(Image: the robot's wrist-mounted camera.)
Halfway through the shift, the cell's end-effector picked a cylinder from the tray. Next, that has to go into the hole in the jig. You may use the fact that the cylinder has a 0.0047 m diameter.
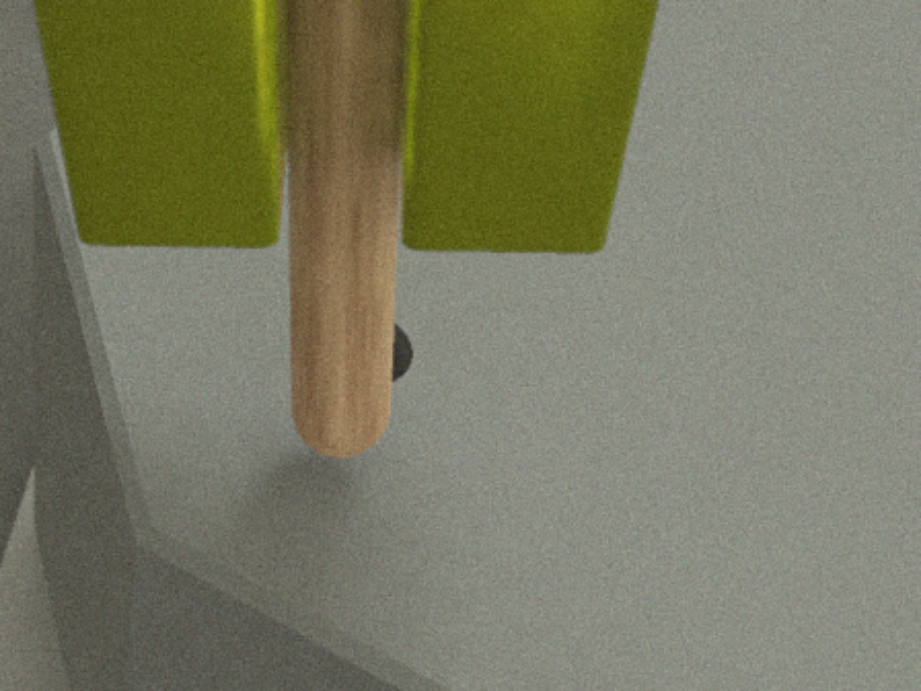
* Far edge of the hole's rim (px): (364, 309)

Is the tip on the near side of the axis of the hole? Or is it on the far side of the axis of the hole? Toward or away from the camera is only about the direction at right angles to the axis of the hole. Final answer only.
Near side
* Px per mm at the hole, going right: 19.3

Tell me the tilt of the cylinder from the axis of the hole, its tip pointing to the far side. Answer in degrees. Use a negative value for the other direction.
-7

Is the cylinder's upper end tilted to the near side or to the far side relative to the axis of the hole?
Far side

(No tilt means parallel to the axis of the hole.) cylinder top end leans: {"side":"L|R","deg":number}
{"side":"L","deg":9}

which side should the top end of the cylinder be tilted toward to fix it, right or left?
right
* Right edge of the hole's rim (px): (412, 358)
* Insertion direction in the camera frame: [-0.12, 0.60, 0.79]
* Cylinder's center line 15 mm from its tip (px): (344, 166)
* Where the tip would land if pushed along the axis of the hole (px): (335, 466)
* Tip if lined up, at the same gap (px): (360, 325)
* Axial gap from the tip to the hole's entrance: 1.5 mm
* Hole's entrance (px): (356, 347)
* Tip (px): (340, 445)
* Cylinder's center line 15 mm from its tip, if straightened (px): (393, 197)
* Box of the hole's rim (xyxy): [299, 307, 412, 387]
